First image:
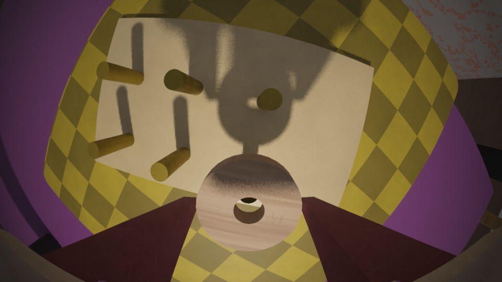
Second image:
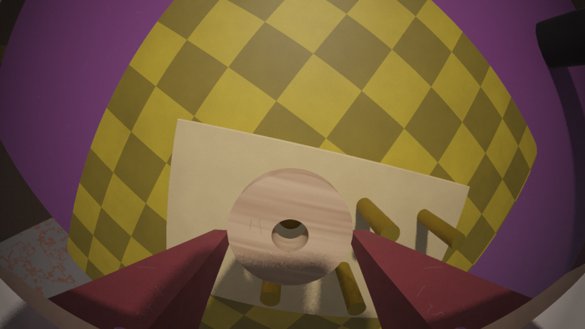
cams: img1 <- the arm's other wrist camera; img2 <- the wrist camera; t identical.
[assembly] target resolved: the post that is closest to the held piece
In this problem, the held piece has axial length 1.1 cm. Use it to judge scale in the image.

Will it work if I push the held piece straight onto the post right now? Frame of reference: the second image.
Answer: Yes. It's lined up and straight, so guide it straight on.
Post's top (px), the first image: [248, 194]
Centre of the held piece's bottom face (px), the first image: [249, 200]
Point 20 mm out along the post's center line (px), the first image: [248, 213]
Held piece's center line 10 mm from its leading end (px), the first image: [249, 209]
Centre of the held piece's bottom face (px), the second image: [290, 224]
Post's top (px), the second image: [290, 218]
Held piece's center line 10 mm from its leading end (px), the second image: [290, 234]
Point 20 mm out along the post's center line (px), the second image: [290, 238]
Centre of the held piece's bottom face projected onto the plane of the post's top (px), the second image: [290, 218]
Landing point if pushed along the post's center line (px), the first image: [249, 194]
